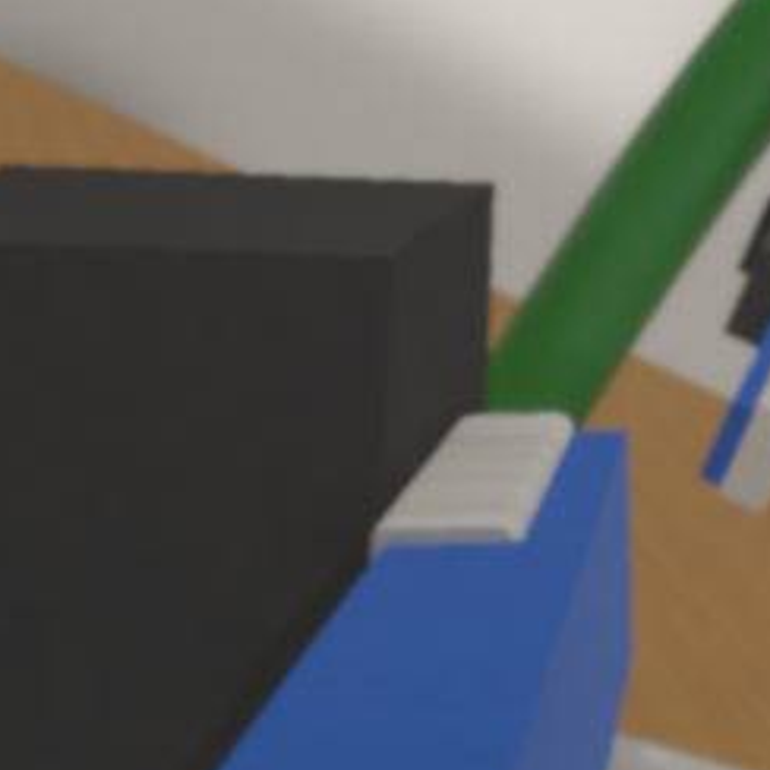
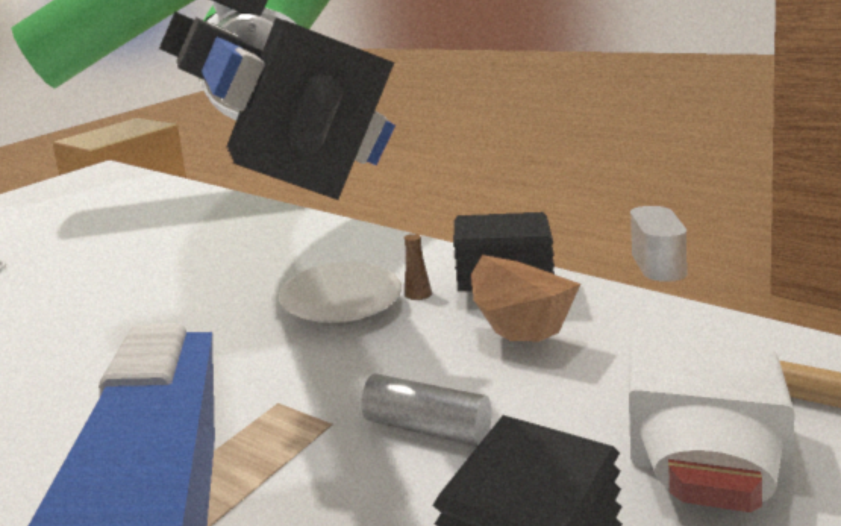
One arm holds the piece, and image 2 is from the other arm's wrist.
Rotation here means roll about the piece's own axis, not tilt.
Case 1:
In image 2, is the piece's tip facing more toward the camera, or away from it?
Toward
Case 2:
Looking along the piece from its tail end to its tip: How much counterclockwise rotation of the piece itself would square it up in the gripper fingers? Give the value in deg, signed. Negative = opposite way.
3.6
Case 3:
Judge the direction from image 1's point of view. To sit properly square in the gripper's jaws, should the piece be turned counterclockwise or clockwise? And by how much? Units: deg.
Counterclockwise, 3.6°
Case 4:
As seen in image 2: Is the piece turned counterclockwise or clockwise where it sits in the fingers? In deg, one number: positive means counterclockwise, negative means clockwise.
3.6
